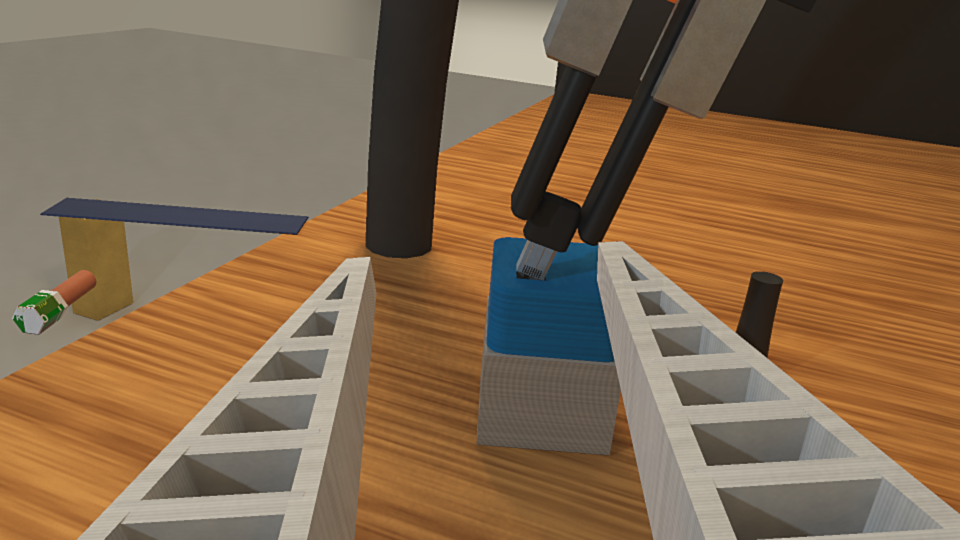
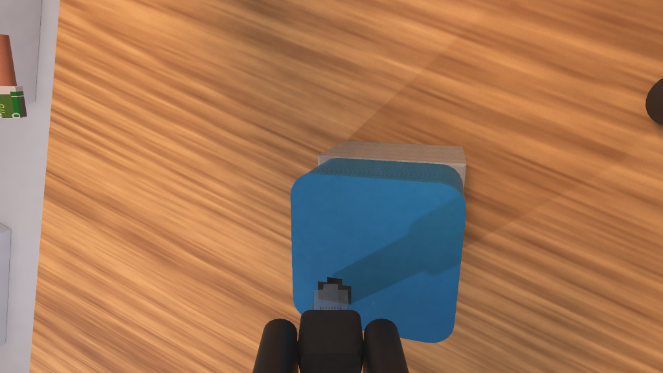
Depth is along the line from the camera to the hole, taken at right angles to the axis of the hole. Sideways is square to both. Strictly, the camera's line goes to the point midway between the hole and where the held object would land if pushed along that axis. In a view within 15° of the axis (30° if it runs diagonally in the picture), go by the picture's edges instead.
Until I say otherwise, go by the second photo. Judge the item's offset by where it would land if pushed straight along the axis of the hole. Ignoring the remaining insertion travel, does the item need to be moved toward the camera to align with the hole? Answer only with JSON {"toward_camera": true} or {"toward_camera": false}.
{"toward_camera": true}
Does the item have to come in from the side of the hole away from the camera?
Yes
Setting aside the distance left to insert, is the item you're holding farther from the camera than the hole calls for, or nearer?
Farther
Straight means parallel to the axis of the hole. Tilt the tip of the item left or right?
Right
